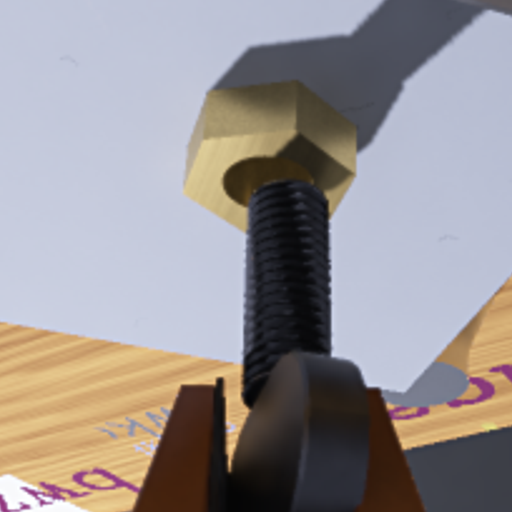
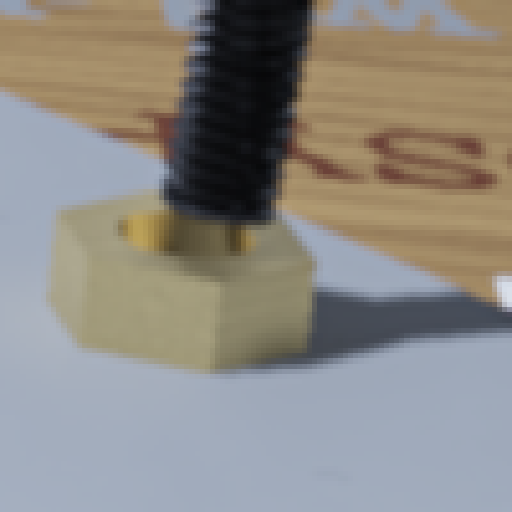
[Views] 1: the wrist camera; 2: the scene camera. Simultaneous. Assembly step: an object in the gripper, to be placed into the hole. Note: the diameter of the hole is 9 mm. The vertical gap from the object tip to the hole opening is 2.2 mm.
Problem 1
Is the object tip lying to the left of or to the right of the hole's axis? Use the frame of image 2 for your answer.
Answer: right
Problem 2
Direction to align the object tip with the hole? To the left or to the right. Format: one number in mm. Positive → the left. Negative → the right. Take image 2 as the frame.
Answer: +1.8
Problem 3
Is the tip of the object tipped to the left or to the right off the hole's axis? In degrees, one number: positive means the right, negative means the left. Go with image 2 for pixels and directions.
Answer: -4
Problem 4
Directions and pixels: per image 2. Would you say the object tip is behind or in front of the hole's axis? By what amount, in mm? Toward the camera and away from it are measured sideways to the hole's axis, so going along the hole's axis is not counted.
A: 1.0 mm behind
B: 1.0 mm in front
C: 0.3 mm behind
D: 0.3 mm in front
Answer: B
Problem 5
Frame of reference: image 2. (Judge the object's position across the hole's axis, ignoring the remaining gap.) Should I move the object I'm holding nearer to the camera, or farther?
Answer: I should move it farther.
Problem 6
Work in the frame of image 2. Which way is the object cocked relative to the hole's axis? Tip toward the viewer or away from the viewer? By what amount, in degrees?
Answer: 4 degrees toward
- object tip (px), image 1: x=288, y=204
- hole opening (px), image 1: x=268, y=184
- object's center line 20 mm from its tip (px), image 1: x=287, y=378
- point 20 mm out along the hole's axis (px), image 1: x=256, y=365
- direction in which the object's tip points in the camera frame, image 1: [-0.02, -0.79, 0.62]
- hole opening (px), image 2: x=186, y=234
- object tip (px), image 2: x=217, y=209
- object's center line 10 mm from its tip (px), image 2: x=246, y=56
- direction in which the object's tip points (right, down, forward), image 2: [-0.18, 0.89, 0.42]
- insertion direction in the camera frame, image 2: [-0.11, 0.87, 0.49]
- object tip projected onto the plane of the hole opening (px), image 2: x=213, y=243
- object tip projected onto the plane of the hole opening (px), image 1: x=289, y=186
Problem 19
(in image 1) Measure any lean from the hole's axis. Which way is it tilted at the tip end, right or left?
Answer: left
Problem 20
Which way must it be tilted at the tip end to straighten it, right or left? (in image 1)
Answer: right
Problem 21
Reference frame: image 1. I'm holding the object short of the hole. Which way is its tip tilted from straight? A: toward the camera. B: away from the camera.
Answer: B
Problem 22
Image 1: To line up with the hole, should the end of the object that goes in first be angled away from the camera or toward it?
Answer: toward
